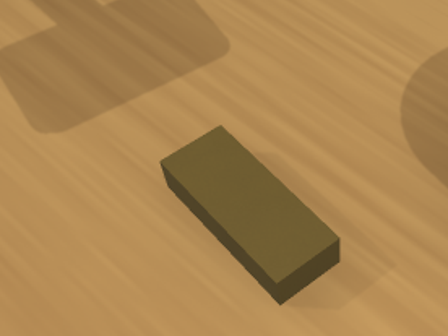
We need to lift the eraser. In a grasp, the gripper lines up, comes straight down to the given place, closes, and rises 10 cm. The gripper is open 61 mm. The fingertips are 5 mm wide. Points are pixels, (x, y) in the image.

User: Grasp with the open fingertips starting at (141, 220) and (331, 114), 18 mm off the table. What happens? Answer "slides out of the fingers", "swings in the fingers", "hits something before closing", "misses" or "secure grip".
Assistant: misses
